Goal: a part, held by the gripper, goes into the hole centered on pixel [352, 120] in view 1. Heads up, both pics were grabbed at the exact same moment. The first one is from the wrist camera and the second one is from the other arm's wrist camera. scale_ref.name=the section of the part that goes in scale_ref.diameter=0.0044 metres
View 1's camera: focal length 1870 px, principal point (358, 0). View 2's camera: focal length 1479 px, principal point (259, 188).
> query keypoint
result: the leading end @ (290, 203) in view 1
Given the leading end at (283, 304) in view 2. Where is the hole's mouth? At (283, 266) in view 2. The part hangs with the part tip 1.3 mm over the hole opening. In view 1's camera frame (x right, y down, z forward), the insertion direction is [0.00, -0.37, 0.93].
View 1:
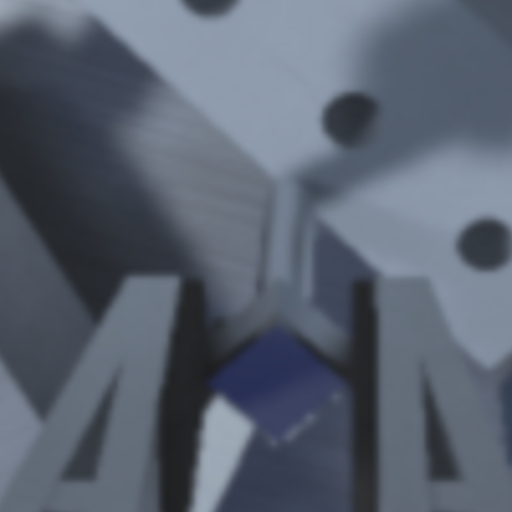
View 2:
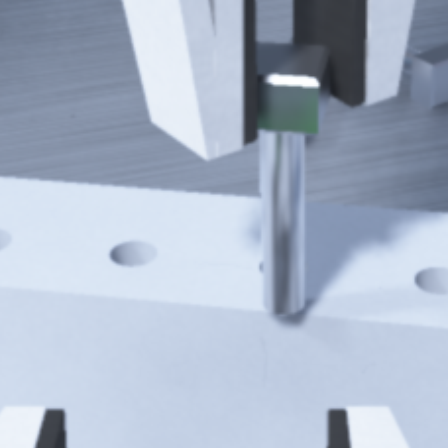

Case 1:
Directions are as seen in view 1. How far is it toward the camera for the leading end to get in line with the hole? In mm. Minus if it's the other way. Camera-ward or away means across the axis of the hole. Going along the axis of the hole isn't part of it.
7.7
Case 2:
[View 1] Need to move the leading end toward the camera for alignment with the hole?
yes
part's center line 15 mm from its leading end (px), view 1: (283, 291)
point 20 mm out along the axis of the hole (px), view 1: (351, 231)
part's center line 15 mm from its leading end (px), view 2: (282, 180)
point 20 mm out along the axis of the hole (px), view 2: (282, 106)
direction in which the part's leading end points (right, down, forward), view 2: [0.01, 0.87, 0.50]
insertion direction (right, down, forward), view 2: [0.01, 0.87, 0.50]
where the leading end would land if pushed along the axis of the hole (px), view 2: (283, 314)
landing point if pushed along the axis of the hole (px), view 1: (290, 196)
